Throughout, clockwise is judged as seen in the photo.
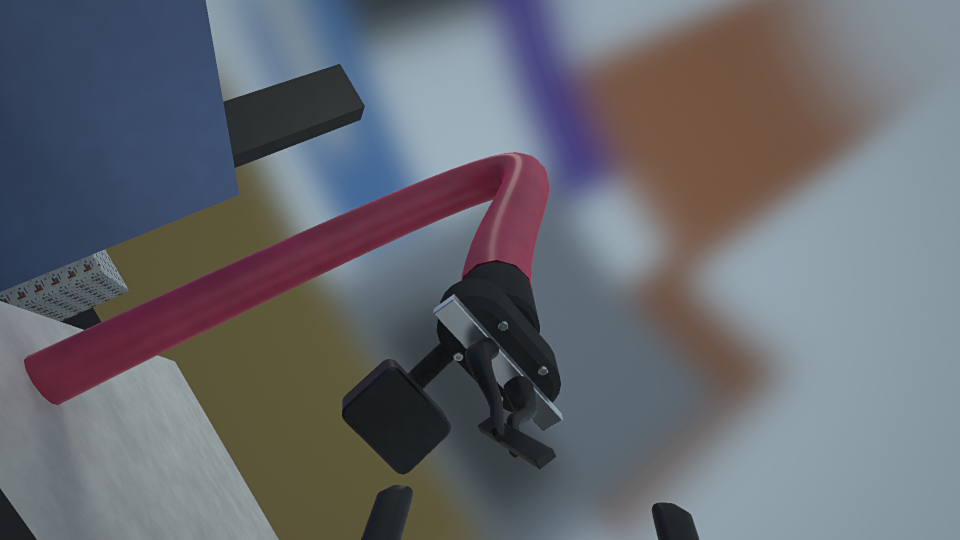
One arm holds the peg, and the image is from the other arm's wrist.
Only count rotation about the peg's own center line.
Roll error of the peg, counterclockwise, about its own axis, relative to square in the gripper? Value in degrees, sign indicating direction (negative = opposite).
-16.5

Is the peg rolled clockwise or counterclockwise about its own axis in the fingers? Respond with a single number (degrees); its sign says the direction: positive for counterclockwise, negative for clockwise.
-16.5
